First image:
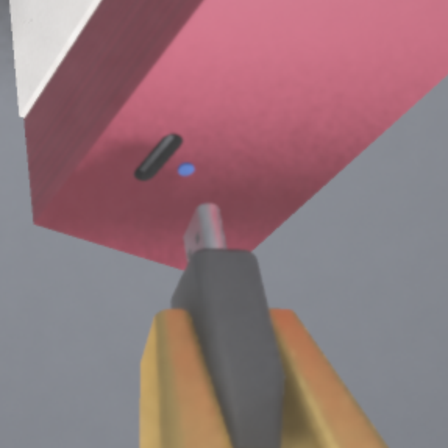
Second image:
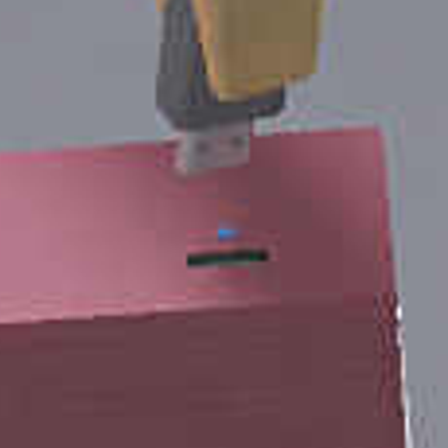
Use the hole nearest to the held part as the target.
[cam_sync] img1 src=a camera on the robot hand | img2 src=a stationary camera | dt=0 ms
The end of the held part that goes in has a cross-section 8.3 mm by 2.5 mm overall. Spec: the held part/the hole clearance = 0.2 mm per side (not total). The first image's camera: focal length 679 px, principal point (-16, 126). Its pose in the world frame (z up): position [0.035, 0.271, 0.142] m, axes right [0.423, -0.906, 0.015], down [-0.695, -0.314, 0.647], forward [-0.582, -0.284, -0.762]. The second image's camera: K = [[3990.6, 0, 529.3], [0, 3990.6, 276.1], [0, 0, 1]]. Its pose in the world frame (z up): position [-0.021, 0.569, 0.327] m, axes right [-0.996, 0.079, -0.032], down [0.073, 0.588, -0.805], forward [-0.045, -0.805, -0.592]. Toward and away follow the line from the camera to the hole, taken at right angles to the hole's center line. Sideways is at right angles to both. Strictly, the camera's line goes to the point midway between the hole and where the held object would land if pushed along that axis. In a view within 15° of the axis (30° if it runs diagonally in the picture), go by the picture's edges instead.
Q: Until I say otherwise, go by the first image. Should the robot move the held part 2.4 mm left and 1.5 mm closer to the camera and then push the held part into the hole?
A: No. Tilt the held part's tail end 7 deg right and 8 deg closer to the camera, pivoting on its tip. Twist it 25 deg clockwise, as seen from its tail end. Then make that move, and slide it straight in.
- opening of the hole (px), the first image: (157, 158)
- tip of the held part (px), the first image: (200, 221)
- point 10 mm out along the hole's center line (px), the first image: (176, 217)
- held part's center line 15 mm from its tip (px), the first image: (223, 348)
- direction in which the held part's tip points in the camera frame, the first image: [0.05, -0.76, 0.64]
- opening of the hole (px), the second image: (227, 258)
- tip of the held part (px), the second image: (212, 164)
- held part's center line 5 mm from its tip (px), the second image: (217, 124)
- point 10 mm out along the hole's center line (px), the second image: (220, 181)
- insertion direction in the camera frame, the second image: [0.03, 0.81, 0.59]
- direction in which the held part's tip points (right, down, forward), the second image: [-0.14, 0.81, 0.56]
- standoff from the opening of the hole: 10.3 mm
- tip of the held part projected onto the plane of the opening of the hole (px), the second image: (219, 243)
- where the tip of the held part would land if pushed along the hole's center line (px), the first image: (179, 160)
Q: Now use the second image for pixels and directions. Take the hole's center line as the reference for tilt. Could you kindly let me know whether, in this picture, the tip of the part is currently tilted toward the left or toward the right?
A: The tip is tilted toward the left.
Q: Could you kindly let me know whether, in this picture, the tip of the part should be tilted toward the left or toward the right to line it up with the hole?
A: The tip should be tilted toward the right.
